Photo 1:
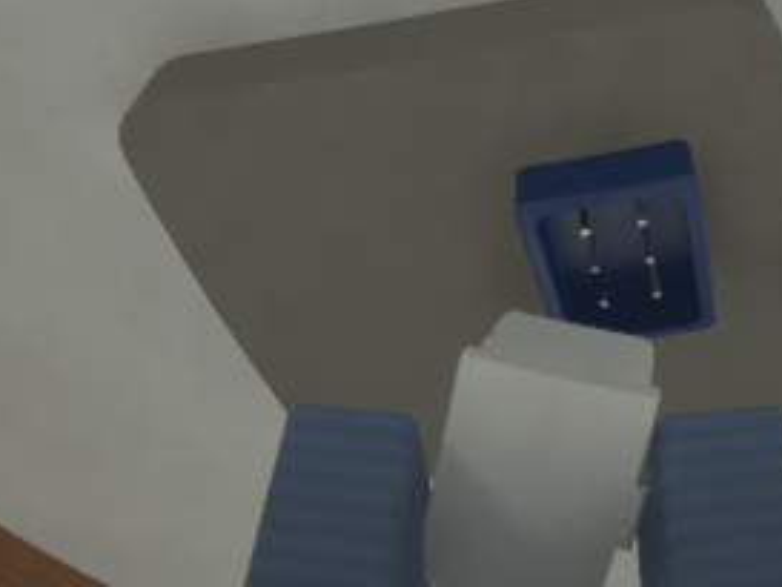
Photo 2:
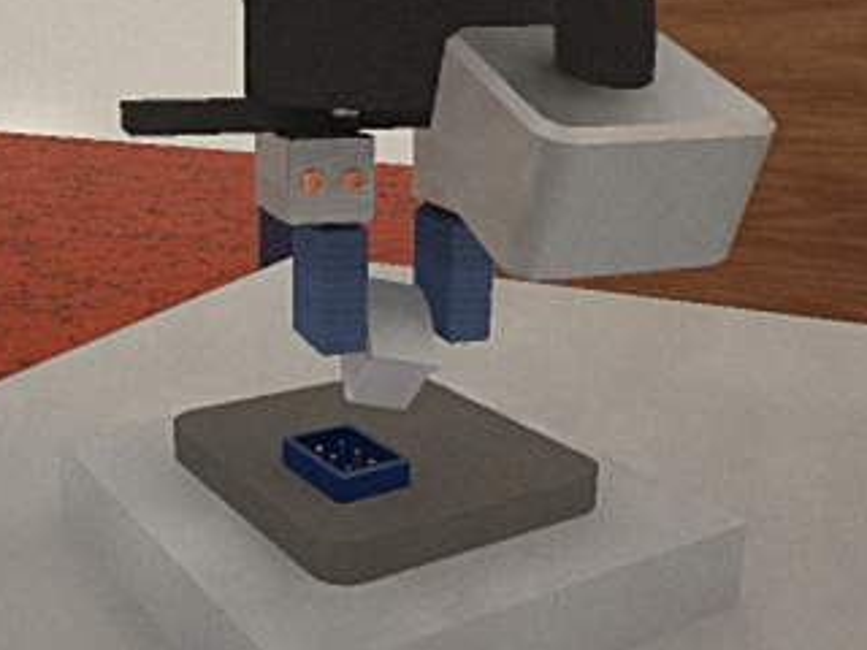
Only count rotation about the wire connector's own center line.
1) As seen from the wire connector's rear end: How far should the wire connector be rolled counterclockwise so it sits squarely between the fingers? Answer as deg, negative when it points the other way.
11
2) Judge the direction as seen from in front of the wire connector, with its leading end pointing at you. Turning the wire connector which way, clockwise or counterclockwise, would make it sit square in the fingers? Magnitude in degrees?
Clockwise, 11 degrees
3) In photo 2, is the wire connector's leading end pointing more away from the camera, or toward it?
Away
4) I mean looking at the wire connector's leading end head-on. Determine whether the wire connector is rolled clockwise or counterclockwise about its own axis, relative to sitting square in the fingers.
Counterclockwise
